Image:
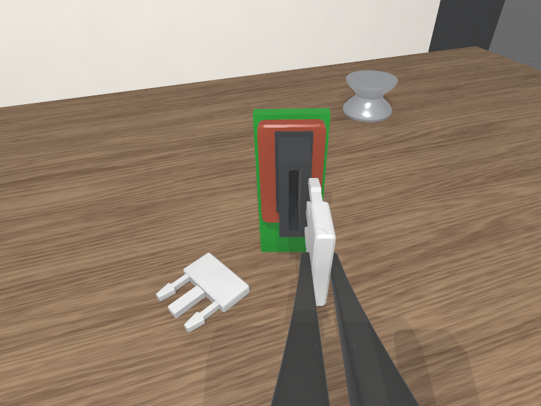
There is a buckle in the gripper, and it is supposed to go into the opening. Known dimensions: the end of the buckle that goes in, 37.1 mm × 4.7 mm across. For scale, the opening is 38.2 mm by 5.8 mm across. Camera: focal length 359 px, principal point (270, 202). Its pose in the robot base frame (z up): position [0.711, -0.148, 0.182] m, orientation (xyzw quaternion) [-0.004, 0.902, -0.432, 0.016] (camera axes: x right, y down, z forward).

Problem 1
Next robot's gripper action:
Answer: Move the buckle 8.0 mm left. Then guide it straight in.

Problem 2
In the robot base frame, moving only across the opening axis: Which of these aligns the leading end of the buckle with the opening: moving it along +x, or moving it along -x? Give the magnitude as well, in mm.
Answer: 8.0 mm +x

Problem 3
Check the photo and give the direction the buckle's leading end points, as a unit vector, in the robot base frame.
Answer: [0.02, -1.00, -0.02]

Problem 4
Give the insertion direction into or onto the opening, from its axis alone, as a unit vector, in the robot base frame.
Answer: [0.00, -1.00, 0.00]

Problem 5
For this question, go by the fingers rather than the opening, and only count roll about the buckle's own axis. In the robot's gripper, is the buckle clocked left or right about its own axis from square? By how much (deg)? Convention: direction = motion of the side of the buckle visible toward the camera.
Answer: 0.0 deg
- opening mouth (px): (294, 202)
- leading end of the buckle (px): (311, 206)
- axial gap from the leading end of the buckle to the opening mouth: 3.8 mm
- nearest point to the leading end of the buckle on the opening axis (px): (294, 207)
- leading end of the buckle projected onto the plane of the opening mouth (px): (310, 201)
